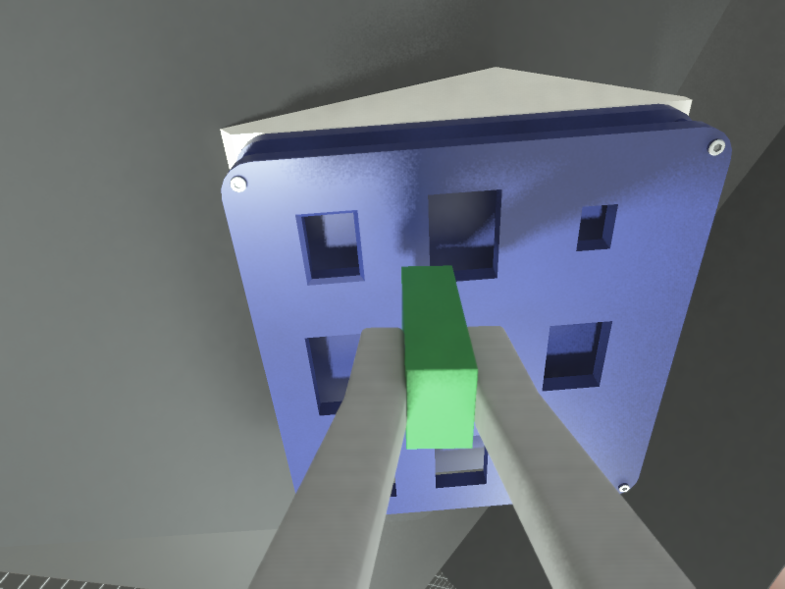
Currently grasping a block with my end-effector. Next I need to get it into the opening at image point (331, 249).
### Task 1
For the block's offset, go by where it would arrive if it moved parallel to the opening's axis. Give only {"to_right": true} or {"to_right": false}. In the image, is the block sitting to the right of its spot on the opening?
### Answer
{"to_right": true}
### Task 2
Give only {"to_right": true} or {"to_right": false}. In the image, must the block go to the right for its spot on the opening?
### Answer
{"to_right": false}
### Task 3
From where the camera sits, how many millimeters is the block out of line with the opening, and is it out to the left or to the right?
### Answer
25.4 mm, to the right
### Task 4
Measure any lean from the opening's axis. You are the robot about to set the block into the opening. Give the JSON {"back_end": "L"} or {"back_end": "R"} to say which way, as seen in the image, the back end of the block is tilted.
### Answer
{"back_end": "L"}
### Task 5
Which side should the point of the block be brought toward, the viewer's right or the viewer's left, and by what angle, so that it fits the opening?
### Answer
The viewer's left, 2.6°
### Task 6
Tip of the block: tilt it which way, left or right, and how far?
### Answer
2.6° to the left
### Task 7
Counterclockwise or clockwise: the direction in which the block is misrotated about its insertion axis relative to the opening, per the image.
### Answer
clockwise
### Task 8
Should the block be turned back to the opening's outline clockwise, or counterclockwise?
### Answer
counterclockwise
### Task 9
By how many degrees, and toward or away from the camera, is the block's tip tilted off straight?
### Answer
5.7 degrees, away from the camera.
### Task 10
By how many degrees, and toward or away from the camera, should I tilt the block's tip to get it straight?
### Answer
5.7 degrees, toward the camera.
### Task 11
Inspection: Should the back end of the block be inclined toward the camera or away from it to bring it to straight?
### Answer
The back end should be inclined 5.7° away from the camera.
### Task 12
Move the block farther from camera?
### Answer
No
